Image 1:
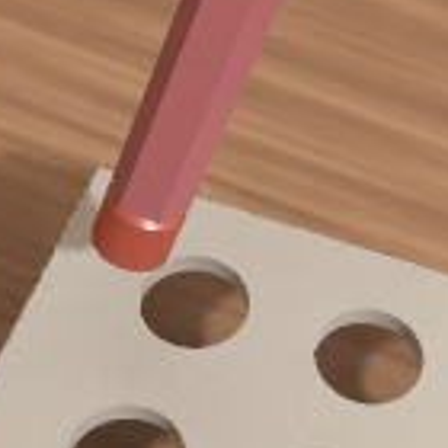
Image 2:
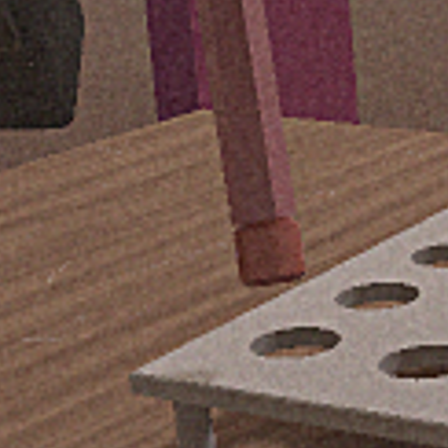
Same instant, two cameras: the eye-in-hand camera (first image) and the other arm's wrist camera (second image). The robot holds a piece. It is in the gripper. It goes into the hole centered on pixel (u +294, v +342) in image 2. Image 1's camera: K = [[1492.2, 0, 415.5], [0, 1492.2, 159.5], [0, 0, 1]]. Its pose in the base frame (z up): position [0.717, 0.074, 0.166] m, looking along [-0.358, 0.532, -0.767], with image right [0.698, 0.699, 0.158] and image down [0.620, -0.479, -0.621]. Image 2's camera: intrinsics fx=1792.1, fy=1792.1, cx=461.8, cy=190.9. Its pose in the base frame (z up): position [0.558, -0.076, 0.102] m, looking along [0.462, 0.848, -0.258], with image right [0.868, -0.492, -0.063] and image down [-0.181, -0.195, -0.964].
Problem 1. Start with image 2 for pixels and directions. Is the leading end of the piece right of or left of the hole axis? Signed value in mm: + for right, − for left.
-1.9
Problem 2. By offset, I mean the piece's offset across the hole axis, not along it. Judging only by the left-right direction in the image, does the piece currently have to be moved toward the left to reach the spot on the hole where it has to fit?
No
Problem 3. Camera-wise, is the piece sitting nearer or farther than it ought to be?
nearer
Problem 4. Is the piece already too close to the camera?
Yes
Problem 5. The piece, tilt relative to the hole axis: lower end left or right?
right
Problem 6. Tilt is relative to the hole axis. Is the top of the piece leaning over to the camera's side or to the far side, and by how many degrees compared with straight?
To the far side, 17 degrees.
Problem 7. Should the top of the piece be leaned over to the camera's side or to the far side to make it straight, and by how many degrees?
To the camera's side, 17 degrees.
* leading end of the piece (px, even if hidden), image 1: (128, 247)
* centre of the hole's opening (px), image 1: (194, 301)
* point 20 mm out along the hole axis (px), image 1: (202, 196)
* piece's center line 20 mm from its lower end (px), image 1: (183, 114)
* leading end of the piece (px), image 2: (274, 284)
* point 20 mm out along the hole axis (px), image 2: (281, 201)
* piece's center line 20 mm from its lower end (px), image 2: (250, 134)
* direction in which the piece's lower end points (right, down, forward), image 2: [0.16, 0.99, -0.03]
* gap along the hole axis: 10.9 mm
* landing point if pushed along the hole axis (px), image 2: (282, 362)
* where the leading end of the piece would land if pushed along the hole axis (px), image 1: (127, 302)
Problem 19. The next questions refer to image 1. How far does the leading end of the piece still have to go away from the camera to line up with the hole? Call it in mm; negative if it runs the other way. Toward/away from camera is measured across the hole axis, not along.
0.5
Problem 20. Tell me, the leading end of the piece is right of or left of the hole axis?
left
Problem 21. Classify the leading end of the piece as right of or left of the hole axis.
left
